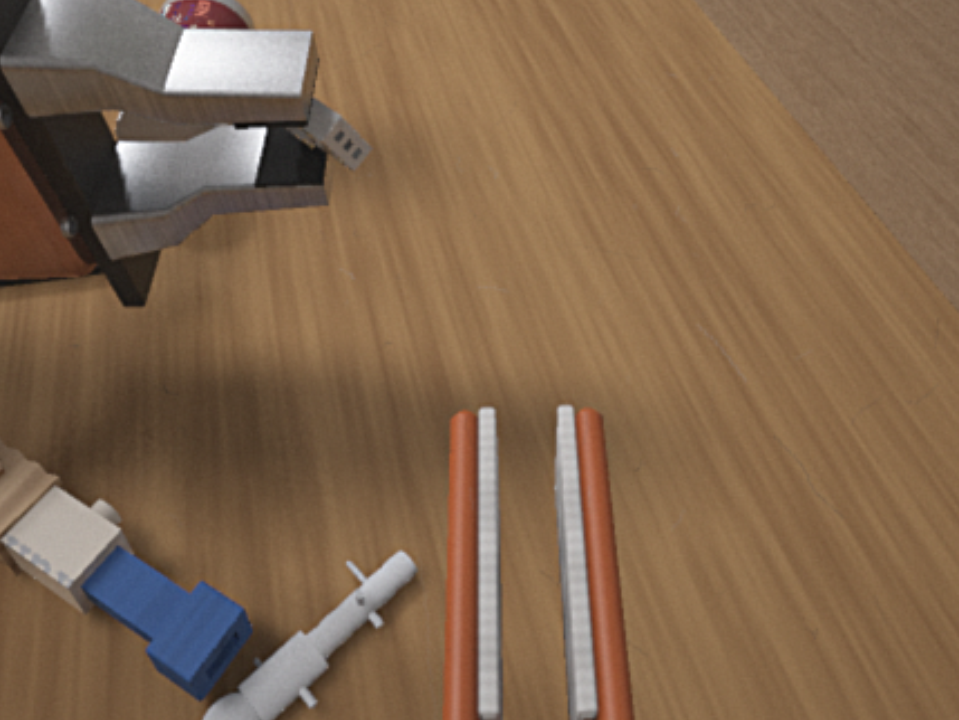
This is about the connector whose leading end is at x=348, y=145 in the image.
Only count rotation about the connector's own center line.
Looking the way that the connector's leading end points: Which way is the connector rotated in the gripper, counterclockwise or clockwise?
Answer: clockwise

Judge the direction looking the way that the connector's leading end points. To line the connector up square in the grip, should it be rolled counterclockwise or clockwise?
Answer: counterclockwise

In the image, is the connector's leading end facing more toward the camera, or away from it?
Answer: toward
